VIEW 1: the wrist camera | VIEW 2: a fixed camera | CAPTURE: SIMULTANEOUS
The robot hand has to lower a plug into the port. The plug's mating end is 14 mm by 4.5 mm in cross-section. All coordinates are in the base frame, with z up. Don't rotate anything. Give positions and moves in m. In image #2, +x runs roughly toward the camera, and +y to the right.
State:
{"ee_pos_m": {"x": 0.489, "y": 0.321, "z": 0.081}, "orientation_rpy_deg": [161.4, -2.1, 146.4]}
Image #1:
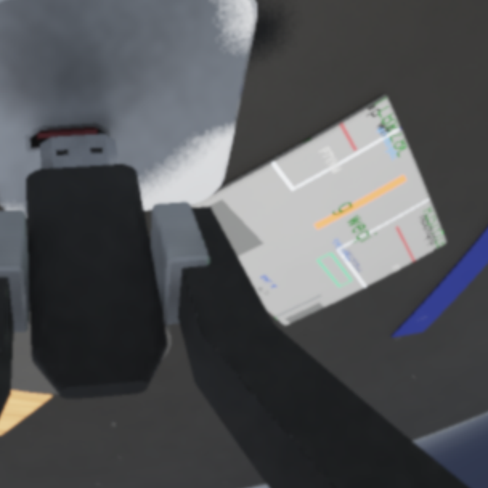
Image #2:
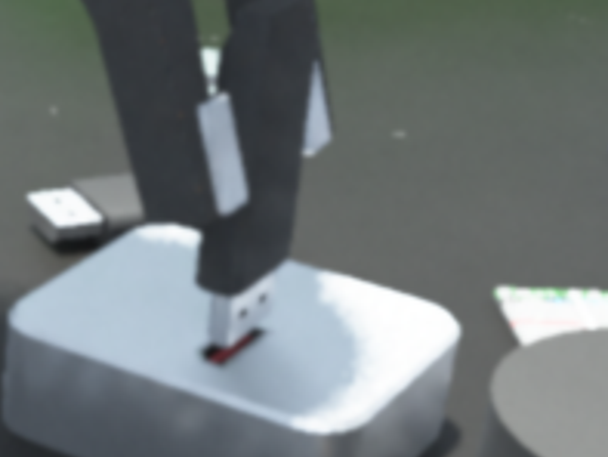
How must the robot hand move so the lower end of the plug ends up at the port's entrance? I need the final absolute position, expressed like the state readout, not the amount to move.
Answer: {"x": 0.491, "y": 0.320, "z": 0.079}
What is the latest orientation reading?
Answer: [161.4, -2.1, 146.4]
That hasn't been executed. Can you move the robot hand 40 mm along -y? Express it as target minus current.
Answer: {"x": 0.000, "y": -0.040, "z": 0.000}
